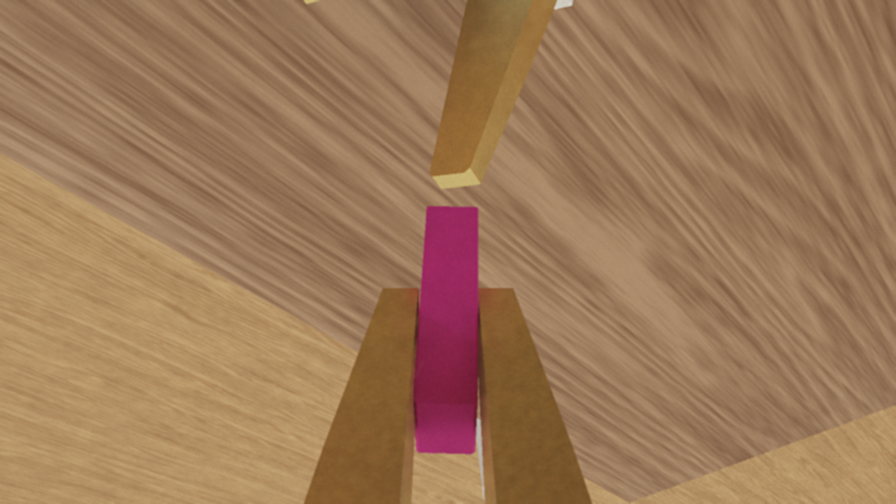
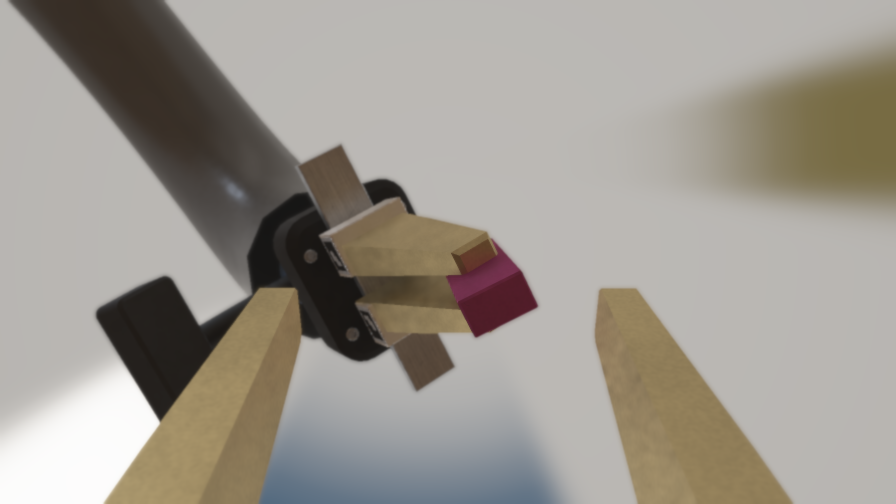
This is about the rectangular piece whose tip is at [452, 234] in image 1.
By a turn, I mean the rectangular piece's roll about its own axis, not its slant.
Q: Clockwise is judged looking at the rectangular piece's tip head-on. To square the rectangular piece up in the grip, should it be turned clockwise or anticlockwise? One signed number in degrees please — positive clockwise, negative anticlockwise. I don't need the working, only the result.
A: 0
